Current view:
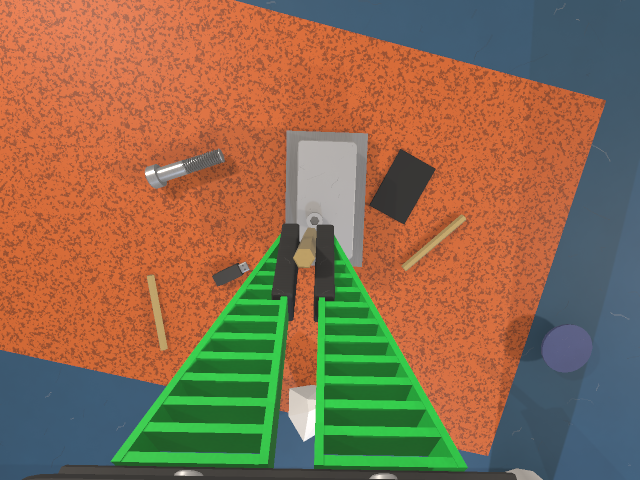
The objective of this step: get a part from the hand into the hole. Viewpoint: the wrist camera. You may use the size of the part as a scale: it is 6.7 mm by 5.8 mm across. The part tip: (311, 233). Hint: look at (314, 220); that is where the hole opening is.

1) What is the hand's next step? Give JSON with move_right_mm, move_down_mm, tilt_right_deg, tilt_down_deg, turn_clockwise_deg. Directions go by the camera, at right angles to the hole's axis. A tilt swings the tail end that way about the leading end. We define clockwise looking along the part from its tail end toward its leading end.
{"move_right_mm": 0.1, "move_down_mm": 0.0, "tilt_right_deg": 0, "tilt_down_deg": 0, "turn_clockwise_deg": 0}
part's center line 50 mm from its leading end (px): (306, 249)
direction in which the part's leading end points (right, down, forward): [-0.01, -0.13, 0.99]
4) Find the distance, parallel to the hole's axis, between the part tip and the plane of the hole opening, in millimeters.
Hard to tell from nearly end-on: about 65 to 92 mm. A side view would settle it.
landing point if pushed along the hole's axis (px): (314, 220)
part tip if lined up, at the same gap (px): (311, 233)
